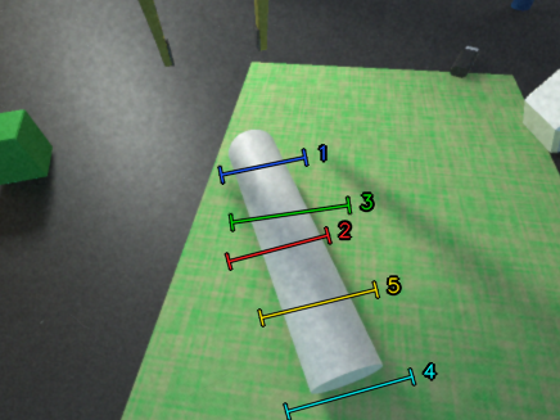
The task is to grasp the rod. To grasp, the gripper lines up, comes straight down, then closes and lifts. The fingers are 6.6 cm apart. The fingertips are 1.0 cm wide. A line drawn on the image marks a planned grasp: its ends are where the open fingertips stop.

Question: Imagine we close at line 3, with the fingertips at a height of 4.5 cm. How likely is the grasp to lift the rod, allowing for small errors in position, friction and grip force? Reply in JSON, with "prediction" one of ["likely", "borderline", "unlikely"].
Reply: {"prediction": "unlikely"}
